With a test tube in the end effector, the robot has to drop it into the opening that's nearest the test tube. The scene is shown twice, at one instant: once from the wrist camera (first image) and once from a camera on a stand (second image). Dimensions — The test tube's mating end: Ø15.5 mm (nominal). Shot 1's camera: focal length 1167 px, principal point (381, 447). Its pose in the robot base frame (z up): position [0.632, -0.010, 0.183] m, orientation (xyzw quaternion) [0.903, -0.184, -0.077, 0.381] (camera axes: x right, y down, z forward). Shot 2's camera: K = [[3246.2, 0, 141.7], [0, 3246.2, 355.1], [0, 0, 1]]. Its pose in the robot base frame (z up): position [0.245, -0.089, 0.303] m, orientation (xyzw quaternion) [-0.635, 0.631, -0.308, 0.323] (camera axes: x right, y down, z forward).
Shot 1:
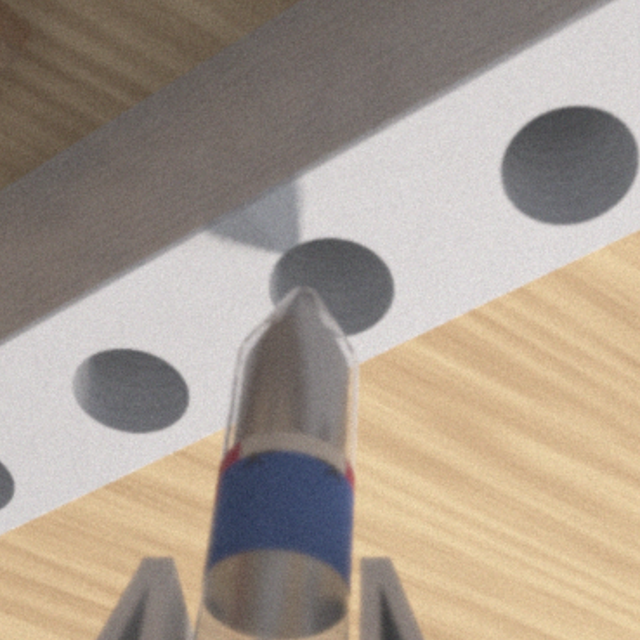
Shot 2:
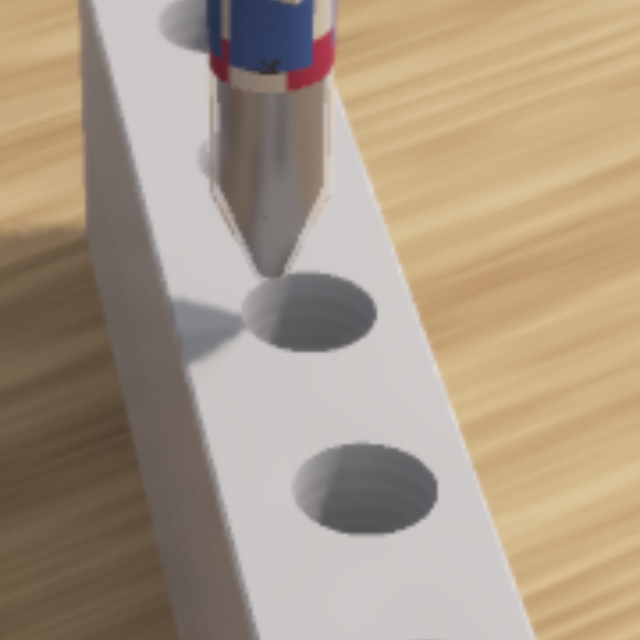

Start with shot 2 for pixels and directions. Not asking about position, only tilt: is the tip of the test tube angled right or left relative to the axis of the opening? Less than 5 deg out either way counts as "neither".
neither
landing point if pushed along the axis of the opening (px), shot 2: (270, 318)
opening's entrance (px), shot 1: (331, 289)
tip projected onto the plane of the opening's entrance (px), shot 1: (306, 266)
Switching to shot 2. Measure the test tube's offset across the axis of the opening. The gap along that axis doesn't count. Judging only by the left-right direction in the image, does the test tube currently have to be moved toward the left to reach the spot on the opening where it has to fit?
No
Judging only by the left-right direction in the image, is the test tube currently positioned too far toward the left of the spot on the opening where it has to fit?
Yes
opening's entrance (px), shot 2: (308, 311)
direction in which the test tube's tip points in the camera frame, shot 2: [0.02, 0.79, 0.61]
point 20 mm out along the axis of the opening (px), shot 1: (327, 386)
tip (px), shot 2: (270, 276)
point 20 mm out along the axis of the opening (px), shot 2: (311, 184)
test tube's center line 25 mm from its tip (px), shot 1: (291, 429)
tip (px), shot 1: (303, 297)
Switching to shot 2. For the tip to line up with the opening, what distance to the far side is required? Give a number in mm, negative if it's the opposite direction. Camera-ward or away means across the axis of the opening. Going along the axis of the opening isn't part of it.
2
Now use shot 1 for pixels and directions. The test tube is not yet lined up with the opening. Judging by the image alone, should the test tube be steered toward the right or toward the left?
Toward the right
